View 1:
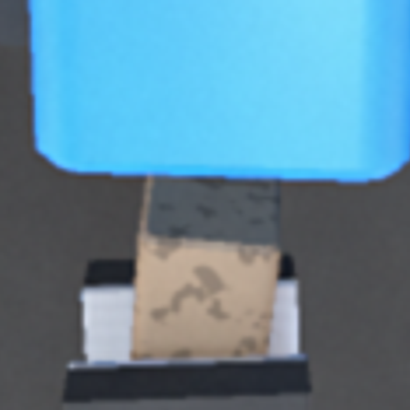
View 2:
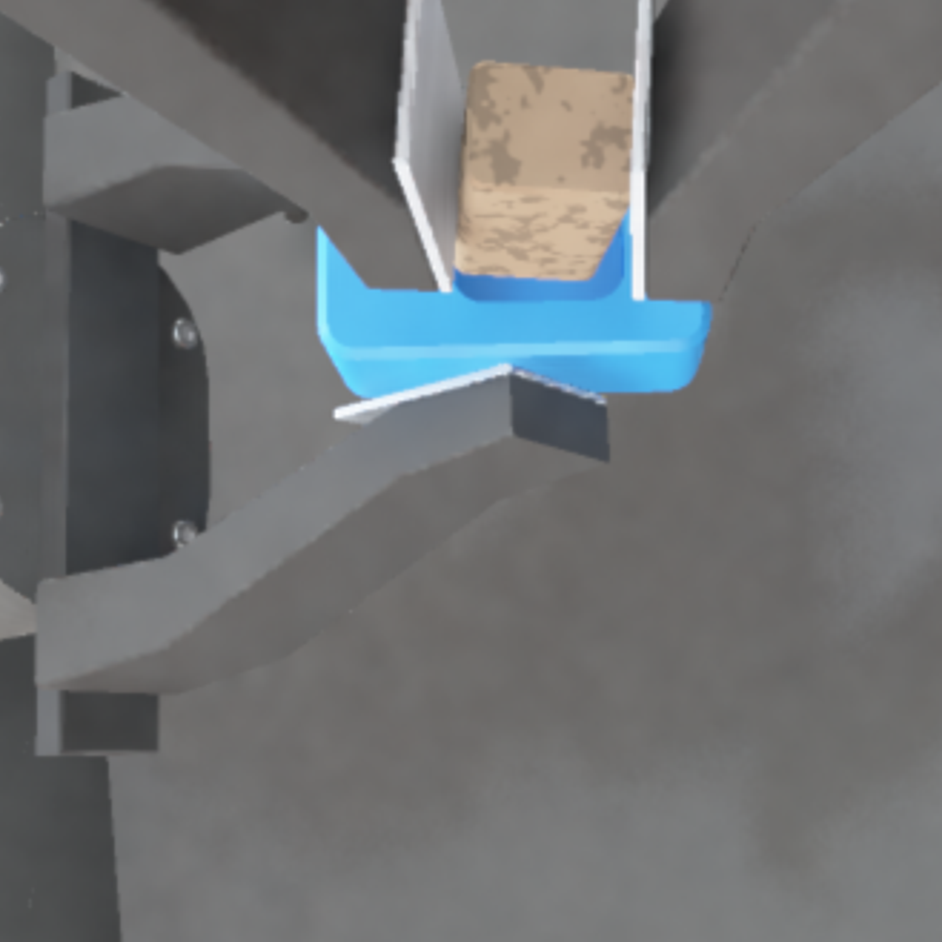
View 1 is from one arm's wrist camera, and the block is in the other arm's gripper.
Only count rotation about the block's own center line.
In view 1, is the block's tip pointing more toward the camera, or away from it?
Toward
